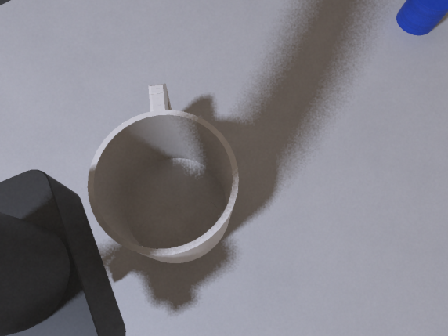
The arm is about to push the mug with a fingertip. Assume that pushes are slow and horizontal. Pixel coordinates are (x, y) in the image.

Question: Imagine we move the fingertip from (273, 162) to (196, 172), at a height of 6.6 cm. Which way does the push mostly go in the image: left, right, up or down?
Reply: left

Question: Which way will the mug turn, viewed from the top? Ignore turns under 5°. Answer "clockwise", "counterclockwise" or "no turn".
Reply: no turn
